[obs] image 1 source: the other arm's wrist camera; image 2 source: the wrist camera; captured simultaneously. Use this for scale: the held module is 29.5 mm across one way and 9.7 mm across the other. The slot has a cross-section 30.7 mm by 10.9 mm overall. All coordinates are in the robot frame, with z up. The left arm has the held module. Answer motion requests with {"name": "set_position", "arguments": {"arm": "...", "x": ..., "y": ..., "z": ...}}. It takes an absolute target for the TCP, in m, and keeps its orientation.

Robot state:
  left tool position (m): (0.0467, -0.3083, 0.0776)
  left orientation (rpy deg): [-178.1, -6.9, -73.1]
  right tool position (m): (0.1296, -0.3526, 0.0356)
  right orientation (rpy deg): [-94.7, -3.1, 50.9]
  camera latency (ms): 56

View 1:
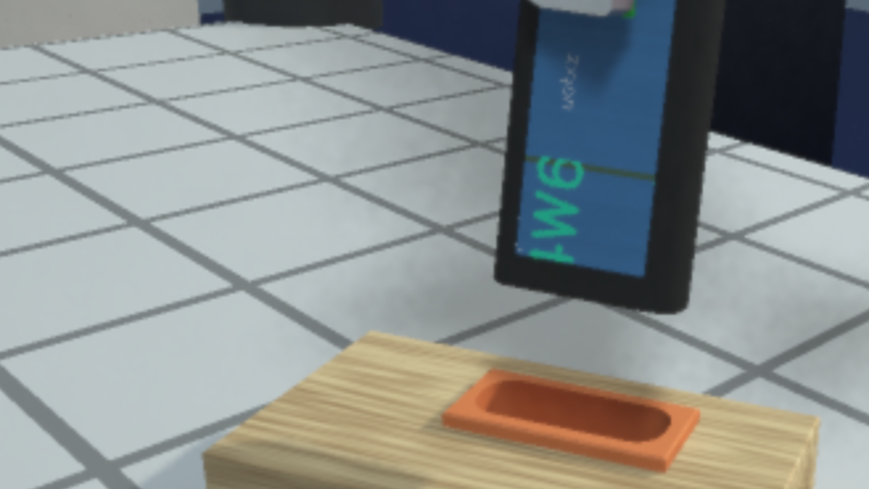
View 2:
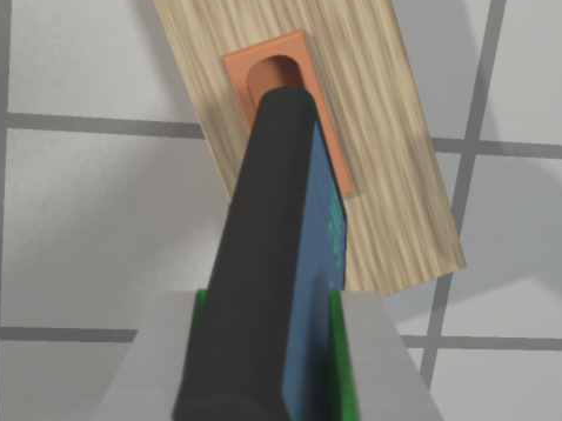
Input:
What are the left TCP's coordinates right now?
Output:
(0.0467, -0.3083, 0.0776)
